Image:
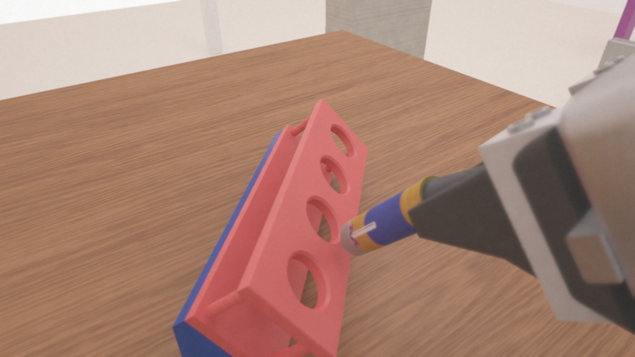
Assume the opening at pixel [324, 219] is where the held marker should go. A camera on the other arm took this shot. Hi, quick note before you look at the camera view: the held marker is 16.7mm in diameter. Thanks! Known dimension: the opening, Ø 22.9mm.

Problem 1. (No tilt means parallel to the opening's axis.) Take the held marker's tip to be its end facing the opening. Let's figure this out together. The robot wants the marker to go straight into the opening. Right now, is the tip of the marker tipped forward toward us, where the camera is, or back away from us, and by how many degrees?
Back away from us, 26.7 degrees.

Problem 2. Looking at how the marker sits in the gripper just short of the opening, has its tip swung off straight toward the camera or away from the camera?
Its tip has swung 26.7° away from the camera.

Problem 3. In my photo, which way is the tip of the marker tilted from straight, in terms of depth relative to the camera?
Away from the camera

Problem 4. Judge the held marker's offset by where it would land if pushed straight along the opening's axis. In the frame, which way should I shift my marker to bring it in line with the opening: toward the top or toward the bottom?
top

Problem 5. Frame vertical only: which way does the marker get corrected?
Toward the top

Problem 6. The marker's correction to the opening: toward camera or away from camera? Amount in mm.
Toward camera, 2.3 mm.

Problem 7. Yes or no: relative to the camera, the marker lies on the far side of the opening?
Yes

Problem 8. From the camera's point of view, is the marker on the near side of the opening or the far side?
The far side.
